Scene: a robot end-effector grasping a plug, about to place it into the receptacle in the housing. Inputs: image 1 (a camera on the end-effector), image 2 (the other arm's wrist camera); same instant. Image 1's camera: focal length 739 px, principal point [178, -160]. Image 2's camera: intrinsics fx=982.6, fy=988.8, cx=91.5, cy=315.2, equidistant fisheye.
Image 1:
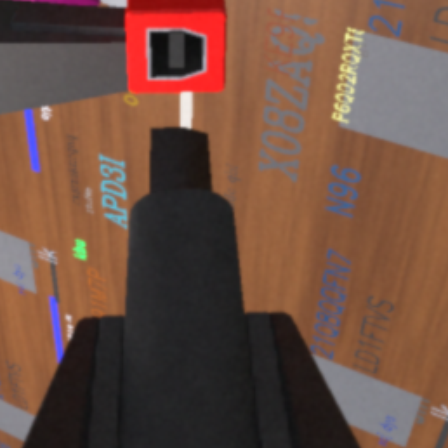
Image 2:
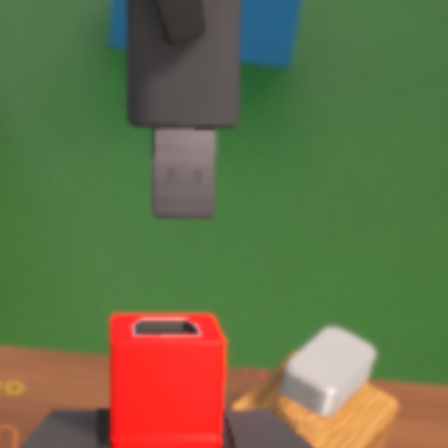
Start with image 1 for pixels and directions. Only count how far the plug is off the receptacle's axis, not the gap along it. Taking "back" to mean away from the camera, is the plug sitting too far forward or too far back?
too far back

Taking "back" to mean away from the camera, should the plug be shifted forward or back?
forward
